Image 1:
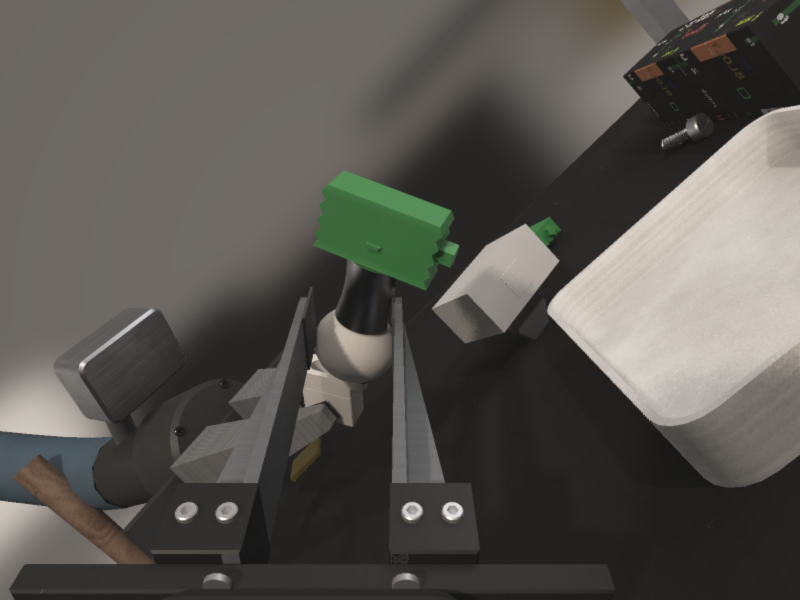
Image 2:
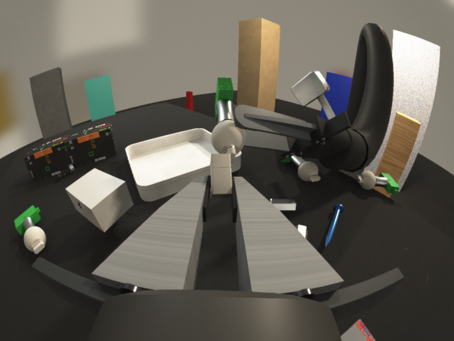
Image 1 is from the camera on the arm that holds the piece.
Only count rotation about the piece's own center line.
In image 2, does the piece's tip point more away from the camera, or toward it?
toward

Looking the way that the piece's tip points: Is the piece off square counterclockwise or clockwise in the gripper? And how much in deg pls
clockwise, 20°
